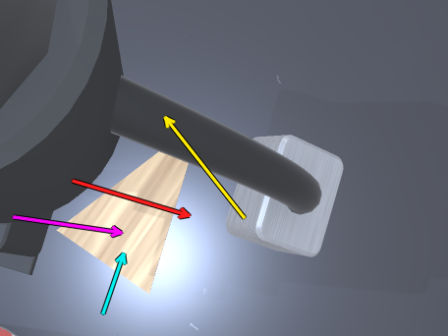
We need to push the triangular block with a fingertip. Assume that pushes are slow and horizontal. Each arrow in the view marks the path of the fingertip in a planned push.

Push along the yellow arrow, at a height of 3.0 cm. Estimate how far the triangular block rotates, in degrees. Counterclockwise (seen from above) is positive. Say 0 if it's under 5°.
23
